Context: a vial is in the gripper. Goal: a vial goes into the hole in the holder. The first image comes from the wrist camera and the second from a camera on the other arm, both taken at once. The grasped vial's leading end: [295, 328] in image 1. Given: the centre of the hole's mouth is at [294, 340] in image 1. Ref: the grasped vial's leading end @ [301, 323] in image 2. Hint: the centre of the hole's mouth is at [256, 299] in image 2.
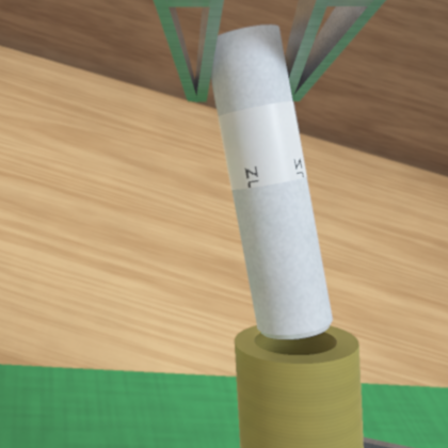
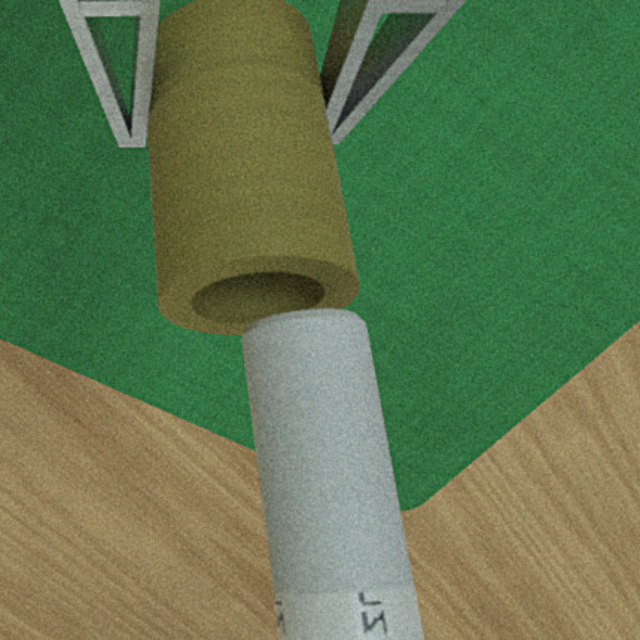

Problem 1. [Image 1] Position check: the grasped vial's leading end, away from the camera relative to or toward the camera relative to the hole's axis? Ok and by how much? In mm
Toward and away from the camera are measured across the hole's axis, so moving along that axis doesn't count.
Toward, 5 mm

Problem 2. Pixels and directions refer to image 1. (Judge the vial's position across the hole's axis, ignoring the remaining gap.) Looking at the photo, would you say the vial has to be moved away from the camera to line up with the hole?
Yes

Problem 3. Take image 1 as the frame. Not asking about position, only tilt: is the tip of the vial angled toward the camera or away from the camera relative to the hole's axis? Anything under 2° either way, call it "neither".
neither

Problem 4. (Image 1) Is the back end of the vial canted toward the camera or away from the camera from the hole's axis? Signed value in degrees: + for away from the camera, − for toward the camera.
+1.4

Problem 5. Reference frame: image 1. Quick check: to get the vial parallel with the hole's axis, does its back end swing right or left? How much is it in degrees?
Right, 7.3°
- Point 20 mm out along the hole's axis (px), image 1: [289, 237]
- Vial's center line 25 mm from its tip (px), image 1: [270, 194]
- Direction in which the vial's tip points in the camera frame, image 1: [0.18, 0.98, 0.01]
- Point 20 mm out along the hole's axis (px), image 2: [278, 473]
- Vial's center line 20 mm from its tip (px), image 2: [330, 511]
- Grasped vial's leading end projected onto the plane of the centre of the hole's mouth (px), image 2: [296, 290]
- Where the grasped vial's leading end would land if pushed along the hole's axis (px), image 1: [296, 349]

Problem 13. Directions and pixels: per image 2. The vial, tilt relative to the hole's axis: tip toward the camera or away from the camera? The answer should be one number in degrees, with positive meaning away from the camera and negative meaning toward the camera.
-7.5

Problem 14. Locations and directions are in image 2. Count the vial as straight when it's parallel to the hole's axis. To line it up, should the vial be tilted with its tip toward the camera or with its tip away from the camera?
Tilt it 7.5° with its tip away from the camera.
